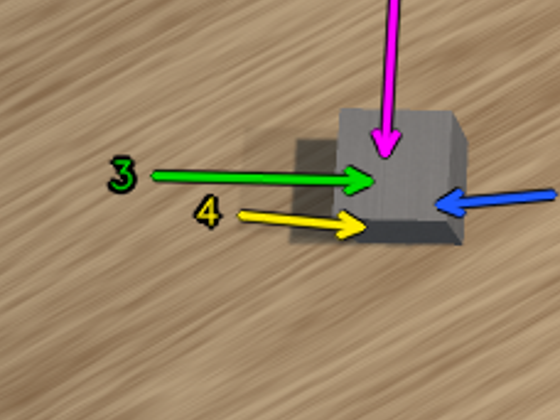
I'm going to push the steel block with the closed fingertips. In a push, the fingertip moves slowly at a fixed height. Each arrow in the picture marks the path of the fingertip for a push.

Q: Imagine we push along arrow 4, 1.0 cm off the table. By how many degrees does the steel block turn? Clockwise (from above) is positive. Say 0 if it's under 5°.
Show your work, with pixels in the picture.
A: The push goes from (241, 215) to (360, 227).
In the picture, it goes mostly right.
The center of mass is at (403, 178).
The push's line passes below the center of mass.
Pushing right, below the center of mass, turns it counterclockwise.
Answer: -43
